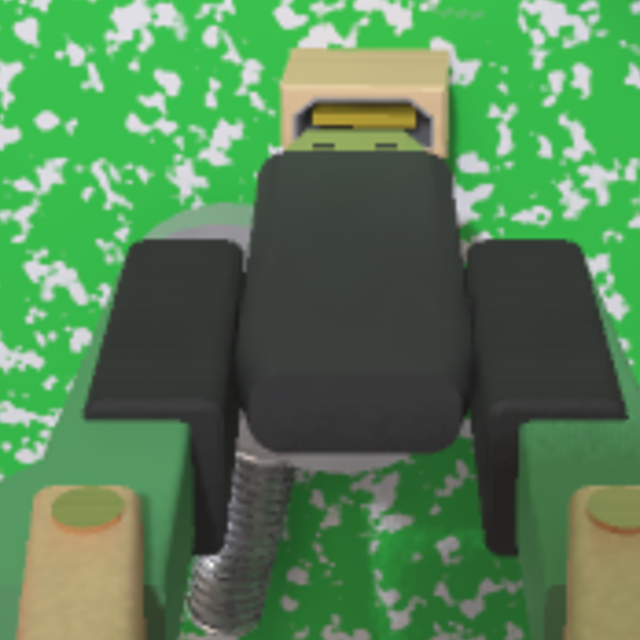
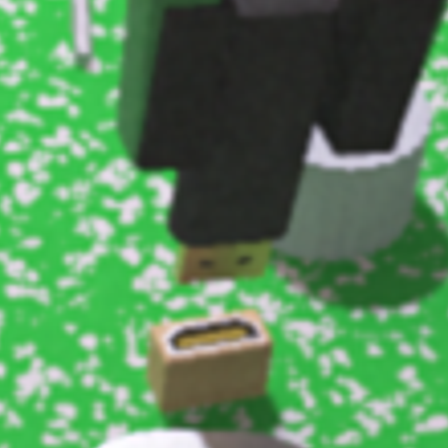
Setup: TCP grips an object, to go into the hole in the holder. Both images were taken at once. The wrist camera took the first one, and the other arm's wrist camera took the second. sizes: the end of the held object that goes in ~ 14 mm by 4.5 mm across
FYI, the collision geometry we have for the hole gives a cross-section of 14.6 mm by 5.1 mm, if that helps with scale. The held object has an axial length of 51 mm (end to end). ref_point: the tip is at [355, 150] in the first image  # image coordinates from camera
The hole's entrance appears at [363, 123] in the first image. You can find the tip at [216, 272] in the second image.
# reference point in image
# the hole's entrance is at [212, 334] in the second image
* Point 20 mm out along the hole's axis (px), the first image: [347, 200]
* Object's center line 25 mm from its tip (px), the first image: [355, 260]
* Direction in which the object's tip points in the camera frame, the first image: [0.00, -0.30, 0.96]
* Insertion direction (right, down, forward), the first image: [0.08, -0.30, 0.95]
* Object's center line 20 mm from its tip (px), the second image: [239, 173]
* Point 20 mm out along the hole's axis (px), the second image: [224, 241]
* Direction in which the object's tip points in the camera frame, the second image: [-0.09, 0.70, 0.71]
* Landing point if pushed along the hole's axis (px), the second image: [209, 326]
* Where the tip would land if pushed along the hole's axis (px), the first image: [364, 107]
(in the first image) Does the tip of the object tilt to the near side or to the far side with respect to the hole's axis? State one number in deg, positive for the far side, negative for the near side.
1.1
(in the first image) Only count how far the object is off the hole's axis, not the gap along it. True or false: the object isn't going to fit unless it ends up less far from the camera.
False
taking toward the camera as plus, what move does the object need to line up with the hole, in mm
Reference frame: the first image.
-1.8 mm
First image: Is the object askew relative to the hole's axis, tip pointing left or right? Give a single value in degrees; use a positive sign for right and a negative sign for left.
-4.6
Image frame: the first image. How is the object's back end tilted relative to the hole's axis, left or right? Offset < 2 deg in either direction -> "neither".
Right
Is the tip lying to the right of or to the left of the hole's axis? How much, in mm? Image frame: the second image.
0.6 mm left
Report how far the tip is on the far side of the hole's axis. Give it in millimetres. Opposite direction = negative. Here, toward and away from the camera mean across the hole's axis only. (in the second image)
1.7
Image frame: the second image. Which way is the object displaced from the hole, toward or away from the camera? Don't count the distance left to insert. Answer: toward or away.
away
